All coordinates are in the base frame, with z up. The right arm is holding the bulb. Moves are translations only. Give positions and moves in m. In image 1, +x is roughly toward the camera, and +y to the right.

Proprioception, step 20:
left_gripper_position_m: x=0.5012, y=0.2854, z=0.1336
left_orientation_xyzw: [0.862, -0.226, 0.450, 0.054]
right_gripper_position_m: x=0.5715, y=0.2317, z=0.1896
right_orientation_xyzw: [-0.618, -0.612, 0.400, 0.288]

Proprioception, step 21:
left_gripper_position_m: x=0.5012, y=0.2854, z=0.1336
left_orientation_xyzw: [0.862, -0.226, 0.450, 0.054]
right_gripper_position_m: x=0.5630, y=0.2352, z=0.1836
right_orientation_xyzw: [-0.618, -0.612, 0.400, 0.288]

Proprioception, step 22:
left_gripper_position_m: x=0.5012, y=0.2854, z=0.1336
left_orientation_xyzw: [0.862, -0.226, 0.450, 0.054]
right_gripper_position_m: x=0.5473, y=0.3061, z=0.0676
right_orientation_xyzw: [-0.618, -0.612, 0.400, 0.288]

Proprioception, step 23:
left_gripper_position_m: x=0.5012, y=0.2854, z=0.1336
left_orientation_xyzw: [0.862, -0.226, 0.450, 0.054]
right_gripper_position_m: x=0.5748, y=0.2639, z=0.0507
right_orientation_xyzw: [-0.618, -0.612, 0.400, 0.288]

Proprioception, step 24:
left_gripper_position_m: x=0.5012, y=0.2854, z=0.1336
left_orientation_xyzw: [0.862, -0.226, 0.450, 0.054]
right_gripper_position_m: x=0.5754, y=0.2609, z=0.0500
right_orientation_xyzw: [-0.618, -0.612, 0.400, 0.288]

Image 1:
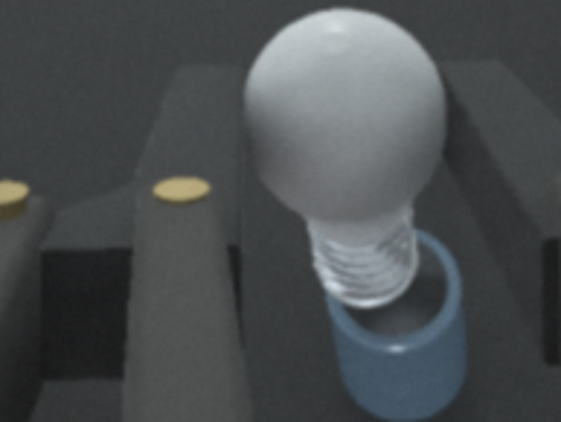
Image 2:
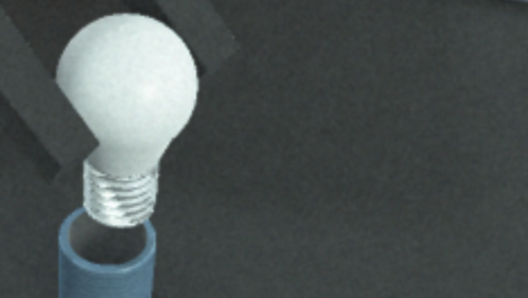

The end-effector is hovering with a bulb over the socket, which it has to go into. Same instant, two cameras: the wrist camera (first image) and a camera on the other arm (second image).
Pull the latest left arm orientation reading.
[0.862, -0.226, 0.450, 0.054]
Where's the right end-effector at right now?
x=0.5754, y=0.2609, z=0.0500
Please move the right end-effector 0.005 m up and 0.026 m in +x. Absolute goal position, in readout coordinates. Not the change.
x=0.6014, y=0.2609, z=0.0550
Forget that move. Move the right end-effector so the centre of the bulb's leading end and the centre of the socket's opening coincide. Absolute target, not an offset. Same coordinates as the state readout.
x=0.5746, y=0.2640, z=0.0436
